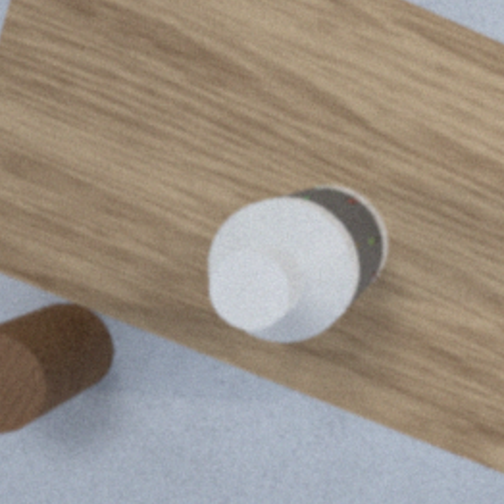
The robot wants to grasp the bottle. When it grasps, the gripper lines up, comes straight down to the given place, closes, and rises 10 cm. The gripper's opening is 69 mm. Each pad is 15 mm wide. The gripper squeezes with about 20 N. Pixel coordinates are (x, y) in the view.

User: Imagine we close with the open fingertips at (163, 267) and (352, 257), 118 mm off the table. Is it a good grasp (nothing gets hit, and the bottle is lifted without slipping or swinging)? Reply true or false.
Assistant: true
